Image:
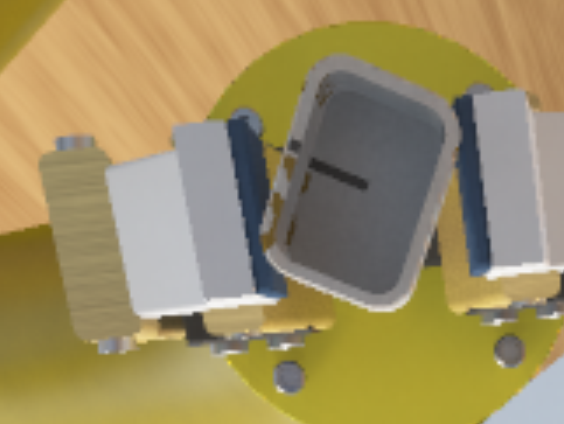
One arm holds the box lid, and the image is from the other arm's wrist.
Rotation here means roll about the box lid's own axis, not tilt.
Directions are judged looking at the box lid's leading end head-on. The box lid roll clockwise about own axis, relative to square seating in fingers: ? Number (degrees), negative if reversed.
27
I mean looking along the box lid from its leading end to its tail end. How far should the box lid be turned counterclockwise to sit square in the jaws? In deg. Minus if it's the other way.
27
